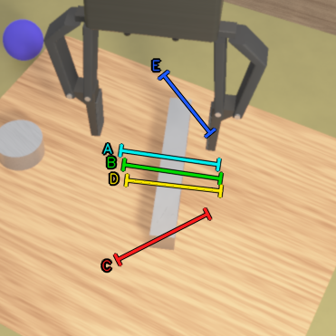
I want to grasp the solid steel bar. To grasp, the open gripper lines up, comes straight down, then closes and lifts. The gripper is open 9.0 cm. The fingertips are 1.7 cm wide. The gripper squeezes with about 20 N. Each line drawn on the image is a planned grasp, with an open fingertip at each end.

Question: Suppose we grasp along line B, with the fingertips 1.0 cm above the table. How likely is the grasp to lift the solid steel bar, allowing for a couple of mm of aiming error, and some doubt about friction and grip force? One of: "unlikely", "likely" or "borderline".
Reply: likely
